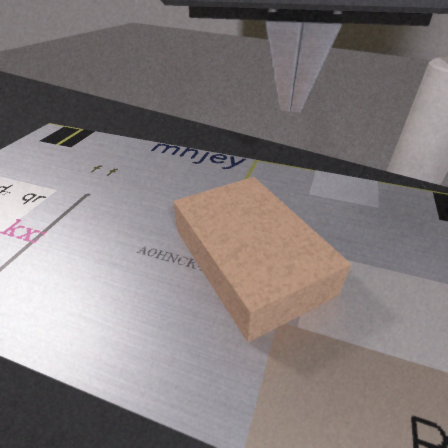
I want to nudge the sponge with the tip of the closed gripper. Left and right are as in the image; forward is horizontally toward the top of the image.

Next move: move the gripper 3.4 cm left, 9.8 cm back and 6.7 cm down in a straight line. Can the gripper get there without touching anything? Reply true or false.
false
